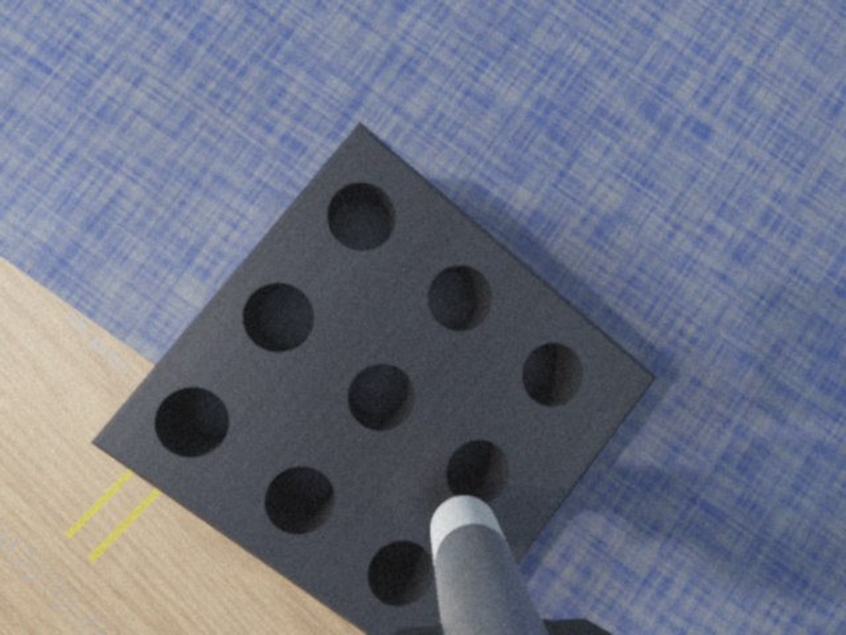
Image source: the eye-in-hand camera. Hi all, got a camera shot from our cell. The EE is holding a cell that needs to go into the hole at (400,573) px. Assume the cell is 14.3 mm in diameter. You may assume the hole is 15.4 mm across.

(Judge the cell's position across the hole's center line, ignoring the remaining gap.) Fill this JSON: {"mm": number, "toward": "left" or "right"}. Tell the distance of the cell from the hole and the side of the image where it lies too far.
{"mm": 16, "toward": "right"}
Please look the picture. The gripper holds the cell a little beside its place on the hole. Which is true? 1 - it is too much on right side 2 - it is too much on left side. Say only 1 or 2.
1
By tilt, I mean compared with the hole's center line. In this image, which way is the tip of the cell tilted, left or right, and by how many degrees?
Right, 5.1 degrees
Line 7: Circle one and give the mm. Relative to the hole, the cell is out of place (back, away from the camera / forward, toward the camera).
Forward, toward the camera, 10 mm
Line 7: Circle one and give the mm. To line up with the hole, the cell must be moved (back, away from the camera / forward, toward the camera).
Back, away from the camera, 10 mm
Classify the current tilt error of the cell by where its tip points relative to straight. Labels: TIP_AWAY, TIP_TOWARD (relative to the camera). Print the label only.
TIP_AWAY
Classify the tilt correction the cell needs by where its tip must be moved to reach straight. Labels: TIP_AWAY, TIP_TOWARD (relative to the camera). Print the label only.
TIP_TOWARD
